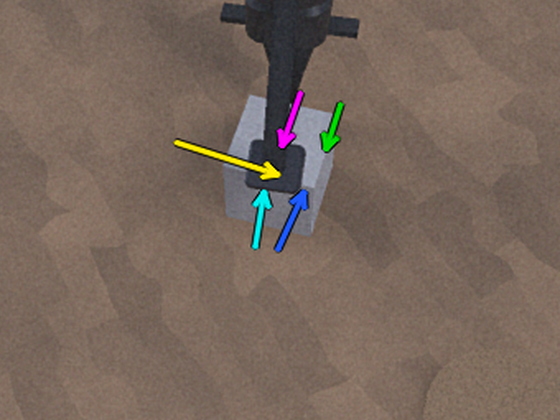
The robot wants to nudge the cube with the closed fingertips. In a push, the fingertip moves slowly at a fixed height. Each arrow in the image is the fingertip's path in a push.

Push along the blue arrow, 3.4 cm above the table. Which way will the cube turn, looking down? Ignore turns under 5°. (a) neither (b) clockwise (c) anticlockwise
c

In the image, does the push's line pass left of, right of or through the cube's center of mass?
Right of it

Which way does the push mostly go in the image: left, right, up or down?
up
